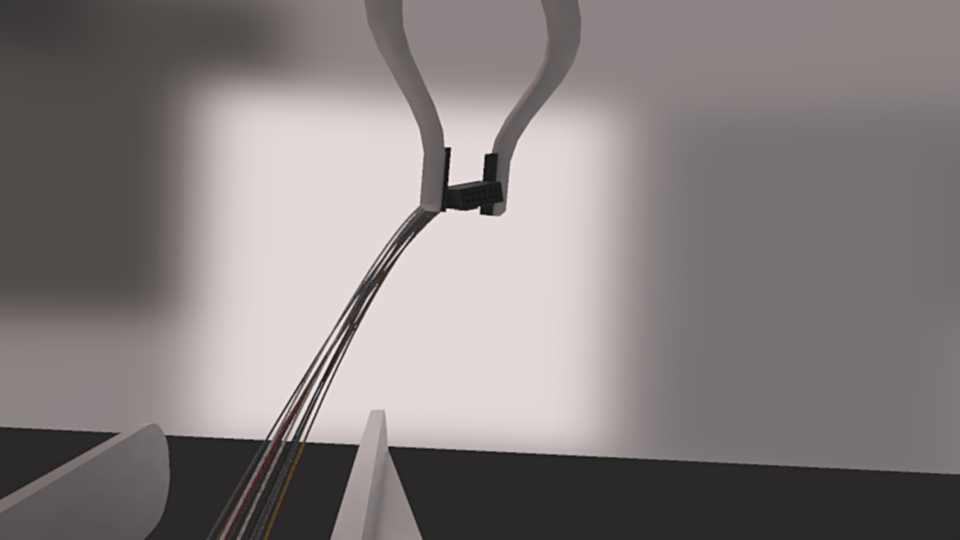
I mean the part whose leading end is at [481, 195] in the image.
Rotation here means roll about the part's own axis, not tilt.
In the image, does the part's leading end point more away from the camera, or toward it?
toward
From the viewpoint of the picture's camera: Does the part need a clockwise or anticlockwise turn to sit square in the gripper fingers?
clockwise
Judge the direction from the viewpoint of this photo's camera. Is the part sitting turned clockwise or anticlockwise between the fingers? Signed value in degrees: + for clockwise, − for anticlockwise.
-14
